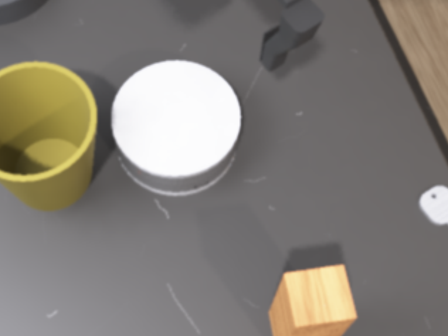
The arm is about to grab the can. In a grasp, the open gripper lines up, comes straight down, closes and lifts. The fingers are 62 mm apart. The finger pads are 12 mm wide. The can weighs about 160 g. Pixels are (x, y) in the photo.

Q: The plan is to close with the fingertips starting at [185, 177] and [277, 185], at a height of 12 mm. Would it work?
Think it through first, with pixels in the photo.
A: Way in: a finger hits the can at [182, 171].
Answer: No
